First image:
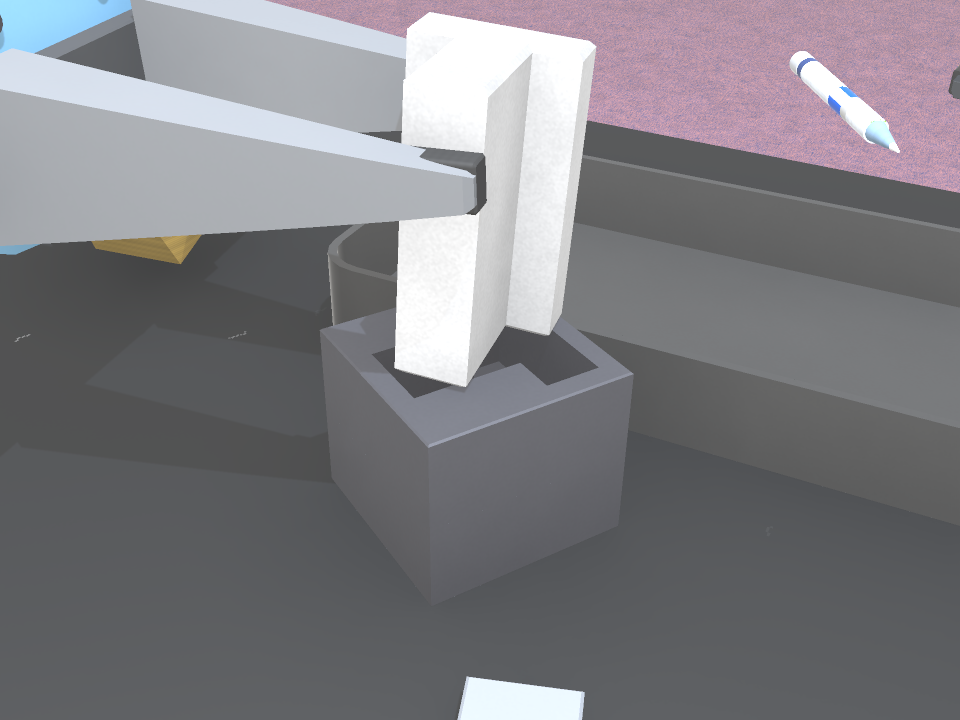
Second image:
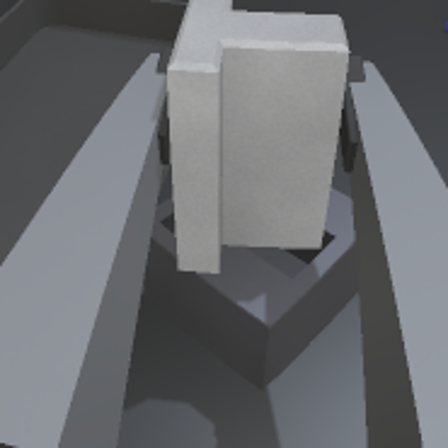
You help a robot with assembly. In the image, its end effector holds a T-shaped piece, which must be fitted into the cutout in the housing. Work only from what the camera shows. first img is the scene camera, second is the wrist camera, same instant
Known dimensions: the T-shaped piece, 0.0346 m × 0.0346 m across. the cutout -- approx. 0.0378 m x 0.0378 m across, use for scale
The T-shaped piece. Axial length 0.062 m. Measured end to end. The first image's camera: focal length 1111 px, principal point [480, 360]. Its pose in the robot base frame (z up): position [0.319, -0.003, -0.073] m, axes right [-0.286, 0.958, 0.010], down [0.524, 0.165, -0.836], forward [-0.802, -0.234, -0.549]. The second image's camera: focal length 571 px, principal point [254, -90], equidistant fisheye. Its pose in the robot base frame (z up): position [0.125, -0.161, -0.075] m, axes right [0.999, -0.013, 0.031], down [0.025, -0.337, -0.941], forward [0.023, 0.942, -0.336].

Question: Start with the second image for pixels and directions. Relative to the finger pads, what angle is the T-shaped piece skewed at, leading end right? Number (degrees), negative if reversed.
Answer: -0.3
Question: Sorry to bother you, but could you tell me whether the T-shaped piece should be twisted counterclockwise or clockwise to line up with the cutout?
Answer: Clockwise
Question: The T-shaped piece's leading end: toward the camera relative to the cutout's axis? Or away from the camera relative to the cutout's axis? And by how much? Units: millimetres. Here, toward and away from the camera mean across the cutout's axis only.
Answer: Toward, 3.4 mm
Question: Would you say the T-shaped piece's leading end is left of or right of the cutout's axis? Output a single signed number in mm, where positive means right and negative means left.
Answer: -1.5
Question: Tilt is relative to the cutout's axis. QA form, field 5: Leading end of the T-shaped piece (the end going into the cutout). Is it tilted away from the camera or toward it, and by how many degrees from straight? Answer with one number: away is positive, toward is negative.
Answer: -3.6°
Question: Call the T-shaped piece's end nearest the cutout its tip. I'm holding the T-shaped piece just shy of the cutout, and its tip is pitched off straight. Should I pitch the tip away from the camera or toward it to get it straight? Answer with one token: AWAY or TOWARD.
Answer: AWAY
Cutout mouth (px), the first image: [472, 349]
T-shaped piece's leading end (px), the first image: [459, 338]
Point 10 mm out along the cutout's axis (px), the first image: [472, 308]
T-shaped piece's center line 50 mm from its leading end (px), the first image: [475, 114]
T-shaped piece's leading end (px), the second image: [252, 228]
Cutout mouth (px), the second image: [259, 221]
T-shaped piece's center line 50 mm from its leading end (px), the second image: [260, 74]
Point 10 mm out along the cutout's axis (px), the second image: [260, 198]
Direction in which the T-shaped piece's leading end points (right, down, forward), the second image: [-0.04, 0.96, 0.28]
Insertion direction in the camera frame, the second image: [-0.03, 0.94, 0.34]
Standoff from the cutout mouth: 1.1 mm
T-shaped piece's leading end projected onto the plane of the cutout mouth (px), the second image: [252, 230]
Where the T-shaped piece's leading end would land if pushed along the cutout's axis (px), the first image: [459, 343]
